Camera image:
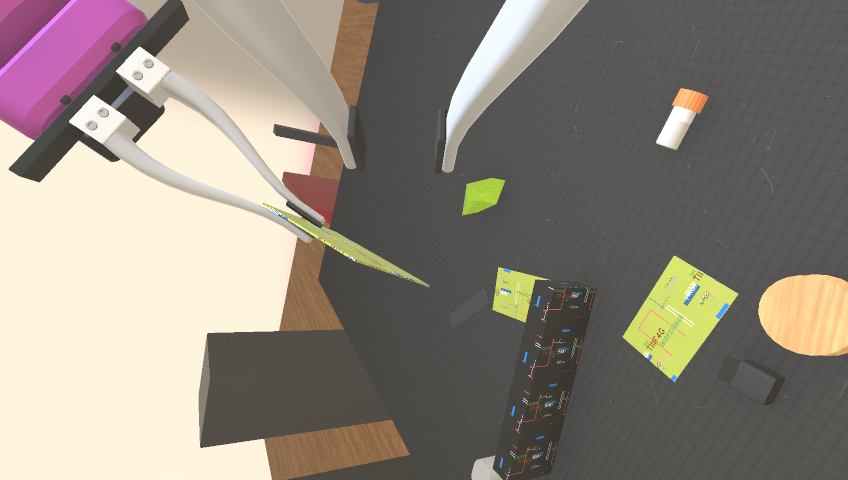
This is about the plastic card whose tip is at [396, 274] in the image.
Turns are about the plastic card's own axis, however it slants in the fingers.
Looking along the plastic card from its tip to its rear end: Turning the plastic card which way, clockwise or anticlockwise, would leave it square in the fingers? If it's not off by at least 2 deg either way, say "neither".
Clockwise
